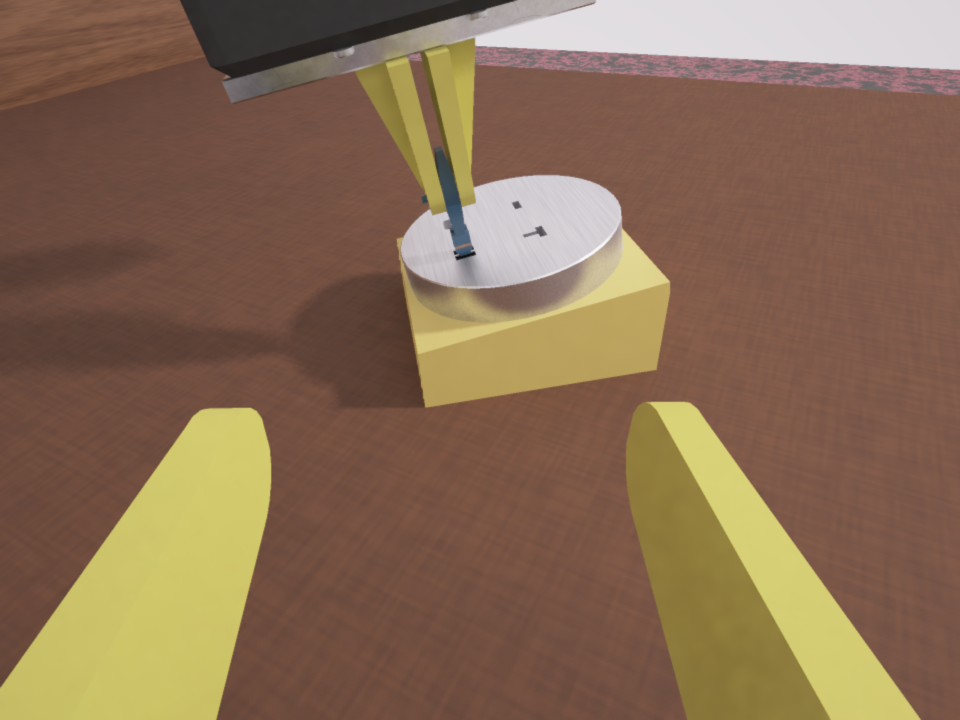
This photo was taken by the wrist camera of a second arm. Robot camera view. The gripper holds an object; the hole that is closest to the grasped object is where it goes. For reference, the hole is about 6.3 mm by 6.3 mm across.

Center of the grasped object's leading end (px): [464, 252]
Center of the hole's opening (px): [464, 252]
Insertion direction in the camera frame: [0.20, 0.75, 0.63]
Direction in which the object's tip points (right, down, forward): [0.20, 0.75, 0.63]
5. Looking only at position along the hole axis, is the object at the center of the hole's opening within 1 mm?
Yes
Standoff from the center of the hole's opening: 0.2 mm
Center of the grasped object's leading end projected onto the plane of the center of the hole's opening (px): [464, 252]
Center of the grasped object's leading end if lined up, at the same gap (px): [464, 252]
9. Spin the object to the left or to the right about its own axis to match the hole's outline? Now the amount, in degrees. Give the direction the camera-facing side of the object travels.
Unclear from this view: somewhere between 24° left and 4° right. I'd look again from closer, or from another side.
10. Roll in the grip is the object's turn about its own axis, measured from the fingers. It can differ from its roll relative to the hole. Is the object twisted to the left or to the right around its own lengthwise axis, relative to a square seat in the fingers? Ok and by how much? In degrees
Can't tell exactly from this view: probably between 9° left and 19° right. I'd look again from closer, or from another side.
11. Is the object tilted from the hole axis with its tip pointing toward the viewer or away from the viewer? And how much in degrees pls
0°
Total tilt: 0°
